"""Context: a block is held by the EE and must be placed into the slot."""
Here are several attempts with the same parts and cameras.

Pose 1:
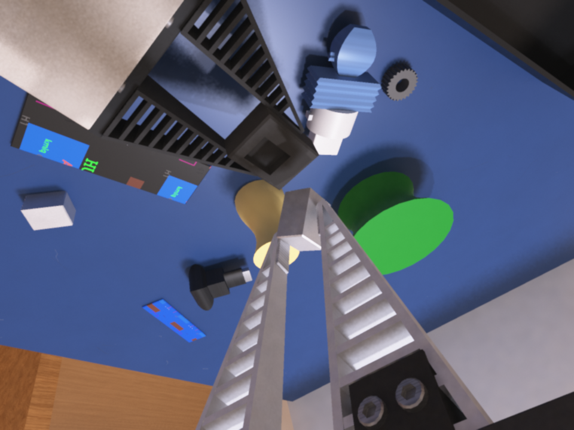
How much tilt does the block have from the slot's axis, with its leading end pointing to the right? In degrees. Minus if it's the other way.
+29

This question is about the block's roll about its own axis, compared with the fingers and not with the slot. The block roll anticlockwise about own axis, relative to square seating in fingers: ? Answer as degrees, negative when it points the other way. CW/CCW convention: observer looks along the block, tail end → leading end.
+1

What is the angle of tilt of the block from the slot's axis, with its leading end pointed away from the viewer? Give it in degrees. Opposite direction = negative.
-15

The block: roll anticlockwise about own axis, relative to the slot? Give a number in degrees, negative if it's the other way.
-5

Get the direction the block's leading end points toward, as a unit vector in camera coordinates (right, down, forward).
[0.18, -0.91, 0.38]

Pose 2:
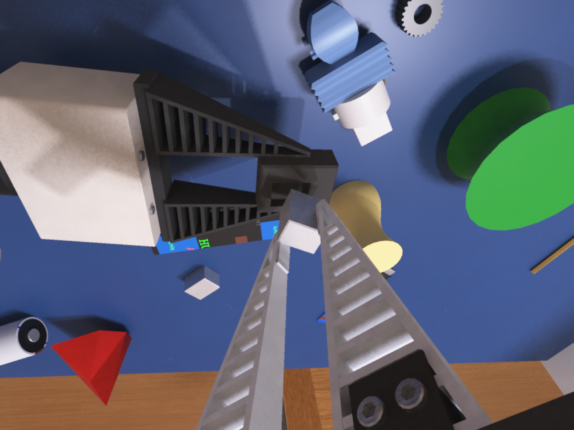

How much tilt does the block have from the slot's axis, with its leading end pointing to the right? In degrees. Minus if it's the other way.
+11

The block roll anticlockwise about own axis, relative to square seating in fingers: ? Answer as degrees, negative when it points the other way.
+28

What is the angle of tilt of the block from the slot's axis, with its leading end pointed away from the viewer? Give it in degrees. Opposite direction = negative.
+6

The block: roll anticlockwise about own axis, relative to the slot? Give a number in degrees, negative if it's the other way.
-16

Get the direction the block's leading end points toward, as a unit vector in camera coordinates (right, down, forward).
[0.06, -0.64, 0.77]

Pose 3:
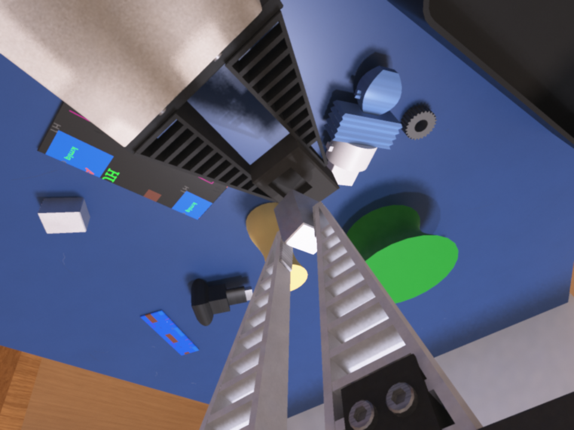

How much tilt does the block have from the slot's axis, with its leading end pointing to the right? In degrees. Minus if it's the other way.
-1

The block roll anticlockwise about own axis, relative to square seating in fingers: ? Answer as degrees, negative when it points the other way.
+14

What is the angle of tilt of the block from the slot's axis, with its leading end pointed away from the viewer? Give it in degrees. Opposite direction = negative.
+1

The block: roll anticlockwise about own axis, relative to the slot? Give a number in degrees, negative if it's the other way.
+13

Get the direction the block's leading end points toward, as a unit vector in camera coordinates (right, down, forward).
[-0.21, -0.68, 0.70]

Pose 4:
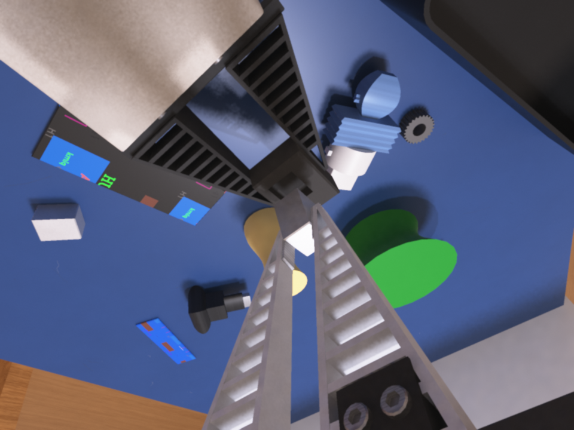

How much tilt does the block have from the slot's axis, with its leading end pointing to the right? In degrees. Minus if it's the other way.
0

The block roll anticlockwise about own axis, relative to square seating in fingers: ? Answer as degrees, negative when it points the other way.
0

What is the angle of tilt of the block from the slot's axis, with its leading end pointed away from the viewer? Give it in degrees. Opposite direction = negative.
0

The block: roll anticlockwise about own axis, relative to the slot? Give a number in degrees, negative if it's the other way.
0

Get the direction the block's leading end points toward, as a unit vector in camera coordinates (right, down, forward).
[-0.21, -0.68, 0.70]

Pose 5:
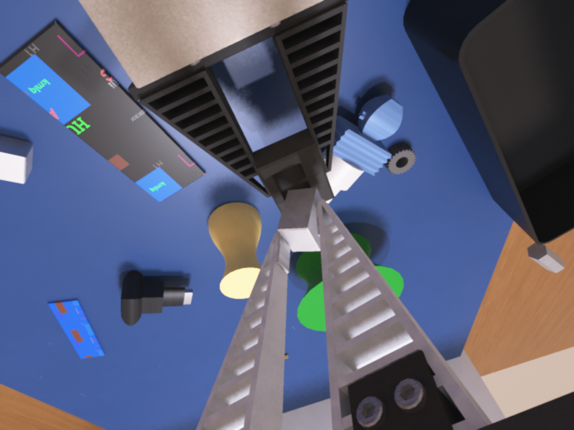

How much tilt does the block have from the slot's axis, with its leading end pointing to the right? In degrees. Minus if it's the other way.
+27

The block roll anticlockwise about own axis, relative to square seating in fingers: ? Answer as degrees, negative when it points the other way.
-17

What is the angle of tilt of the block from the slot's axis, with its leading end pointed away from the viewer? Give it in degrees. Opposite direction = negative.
-3

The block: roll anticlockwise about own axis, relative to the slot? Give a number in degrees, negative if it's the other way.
+2

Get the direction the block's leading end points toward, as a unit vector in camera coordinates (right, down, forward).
[0.22, -0.80, 0.57]

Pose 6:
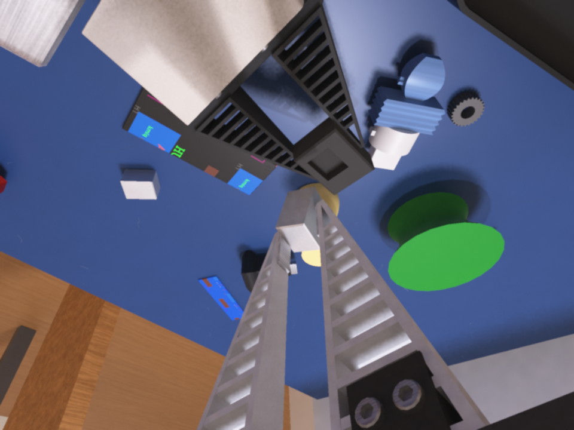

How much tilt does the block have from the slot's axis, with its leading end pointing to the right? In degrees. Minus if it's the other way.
+16

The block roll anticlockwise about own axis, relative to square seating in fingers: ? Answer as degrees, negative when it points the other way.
-13

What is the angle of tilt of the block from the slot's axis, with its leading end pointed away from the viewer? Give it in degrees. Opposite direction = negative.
0

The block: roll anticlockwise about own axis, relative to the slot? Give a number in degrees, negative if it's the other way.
-15

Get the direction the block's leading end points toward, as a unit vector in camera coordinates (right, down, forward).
[0.25, -0.74, 0.63]
